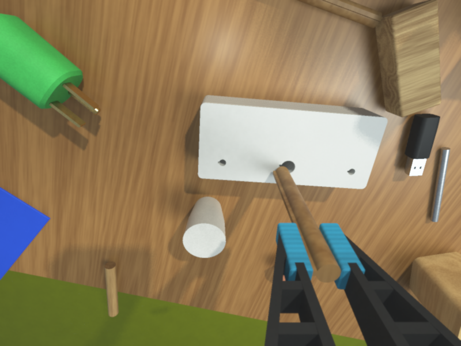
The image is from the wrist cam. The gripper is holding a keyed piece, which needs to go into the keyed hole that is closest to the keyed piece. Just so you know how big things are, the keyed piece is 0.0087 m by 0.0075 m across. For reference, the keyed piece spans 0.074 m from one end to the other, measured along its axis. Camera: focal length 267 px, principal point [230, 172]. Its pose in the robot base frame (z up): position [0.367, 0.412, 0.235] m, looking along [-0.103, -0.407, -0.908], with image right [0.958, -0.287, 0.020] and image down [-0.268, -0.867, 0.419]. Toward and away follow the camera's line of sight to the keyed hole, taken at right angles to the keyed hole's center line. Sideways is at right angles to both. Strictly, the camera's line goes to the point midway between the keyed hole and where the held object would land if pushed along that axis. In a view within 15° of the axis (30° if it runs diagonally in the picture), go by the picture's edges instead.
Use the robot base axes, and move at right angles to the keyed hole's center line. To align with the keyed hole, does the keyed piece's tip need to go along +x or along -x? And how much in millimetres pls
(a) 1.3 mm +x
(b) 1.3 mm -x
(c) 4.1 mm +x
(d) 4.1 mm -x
c
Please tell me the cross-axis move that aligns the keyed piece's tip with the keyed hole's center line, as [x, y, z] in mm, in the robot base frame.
[4.1, 1.2, 0.0]
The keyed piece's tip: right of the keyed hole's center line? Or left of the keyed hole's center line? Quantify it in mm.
4.3 mm left
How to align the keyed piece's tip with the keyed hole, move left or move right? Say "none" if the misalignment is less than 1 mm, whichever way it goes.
Right
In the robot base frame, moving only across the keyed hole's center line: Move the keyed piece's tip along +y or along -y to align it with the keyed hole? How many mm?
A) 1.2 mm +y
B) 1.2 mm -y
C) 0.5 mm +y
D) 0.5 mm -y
A
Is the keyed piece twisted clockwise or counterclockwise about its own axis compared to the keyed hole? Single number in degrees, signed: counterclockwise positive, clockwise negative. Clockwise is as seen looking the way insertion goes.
3.7
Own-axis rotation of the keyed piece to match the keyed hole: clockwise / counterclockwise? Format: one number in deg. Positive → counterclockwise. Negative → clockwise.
-3.7
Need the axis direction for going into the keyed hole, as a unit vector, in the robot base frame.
[0.00, 0.00, -1.00]
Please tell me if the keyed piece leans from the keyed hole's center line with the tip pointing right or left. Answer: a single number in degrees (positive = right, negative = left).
0.0
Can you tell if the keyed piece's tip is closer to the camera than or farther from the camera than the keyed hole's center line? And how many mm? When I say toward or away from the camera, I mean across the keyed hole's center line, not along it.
0.3 mm farther
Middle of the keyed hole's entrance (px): [287, 167]
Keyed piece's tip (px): [281, 172]
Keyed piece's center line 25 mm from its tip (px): [292, 194]
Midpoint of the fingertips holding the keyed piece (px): [306, 231]
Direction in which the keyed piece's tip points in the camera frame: [-0.02, -0.42, 0.91]
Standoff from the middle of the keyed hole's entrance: 1.7 mm
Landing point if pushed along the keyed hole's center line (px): [281, 171]
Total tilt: 0.0°
